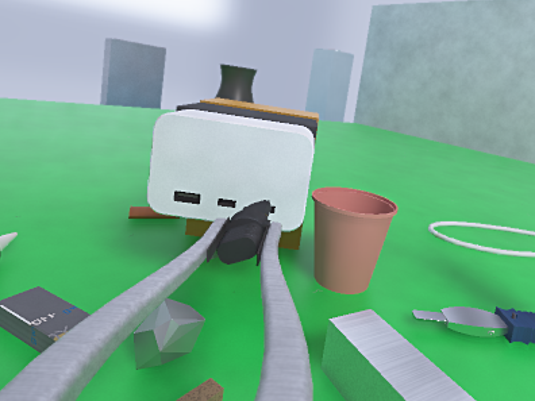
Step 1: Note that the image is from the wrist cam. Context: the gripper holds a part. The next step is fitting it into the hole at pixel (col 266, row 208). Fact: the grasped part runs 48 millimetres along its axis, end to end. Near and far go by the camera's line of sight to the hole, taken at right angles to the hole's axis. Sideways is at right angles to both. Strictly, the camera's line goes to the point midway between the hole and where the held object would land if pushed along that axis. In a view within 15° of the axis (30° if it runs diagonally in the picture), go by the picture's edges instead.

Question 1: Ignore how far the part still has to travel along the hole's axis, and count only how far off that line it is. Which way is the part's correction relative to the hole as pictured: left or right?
Right

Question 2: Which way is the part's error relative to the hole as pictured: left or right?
Left

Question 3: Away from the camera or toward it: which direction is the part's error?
Toward the camera.

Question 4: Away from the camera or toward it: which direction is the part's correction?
Away from the camera.

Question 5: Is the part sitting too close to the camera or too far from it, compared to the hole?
Too close

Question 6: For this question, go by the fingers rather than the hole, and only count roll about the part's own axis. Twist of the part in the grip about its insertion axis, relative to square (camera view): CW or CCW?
CCW

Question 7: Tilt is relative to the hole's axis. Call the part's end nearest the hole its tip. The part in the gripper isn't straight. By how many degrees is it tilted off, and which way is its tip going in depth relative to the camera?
2°, tip toward the camera

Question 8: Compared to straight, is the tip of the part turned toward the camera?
Yes

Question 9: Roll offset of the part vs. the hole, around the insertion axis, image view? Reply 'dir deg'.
ccw 25

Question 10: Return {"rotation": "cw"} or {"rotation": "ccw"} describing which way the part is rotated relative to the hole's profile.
{"rotation": "ccw"}
